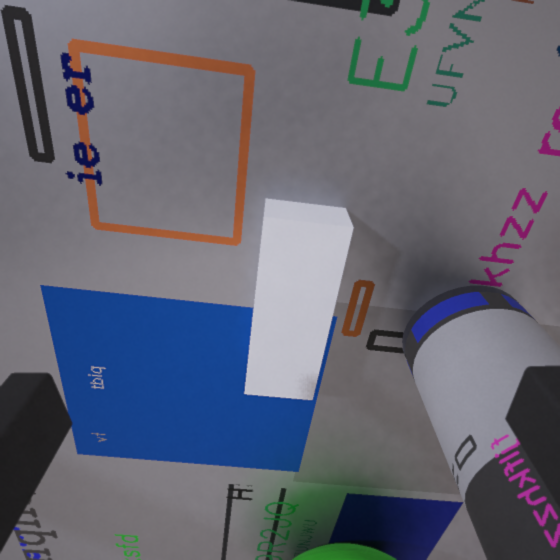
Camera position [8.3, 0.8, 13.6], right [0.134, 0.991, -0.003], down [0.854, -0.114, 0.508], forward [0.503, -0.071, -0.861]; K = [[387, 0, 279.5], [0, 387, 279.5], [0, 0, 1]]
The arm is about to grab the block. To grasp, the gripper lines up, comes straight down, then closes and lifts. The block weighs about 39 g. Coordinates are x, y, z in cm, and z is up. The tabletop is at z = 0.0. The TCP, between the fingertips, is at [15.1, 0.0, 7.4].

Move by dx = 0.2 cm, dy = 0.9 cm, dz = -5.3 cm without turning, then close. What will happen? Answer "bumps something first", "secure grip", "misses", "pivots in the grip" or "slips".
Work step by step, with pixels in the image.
Open fingertips: [163, 282] and [460, 277]
Their height above the table: 2.1 cm
Way in: clear.
Between the pads: nothing. They close 0.2 cm short of it.
Answer: misses

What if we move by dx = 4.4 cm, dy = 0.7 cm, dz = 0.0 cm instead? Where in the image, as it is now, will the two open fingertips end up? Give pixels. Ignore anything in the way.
[151, 503] and [513, 500]

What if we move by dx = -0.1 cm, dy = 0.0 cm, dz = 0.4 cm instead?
[53, 411] and [523, 406]
